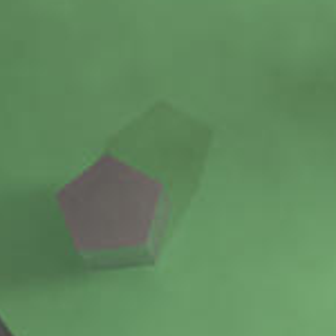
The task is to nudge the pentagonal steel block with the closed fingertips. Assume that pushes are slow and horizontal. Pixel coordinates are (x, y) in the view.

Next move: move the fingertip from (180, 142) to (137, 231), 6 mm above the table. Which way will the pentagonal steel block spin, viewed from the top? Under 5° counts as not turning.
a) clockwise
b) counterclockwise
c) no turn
a
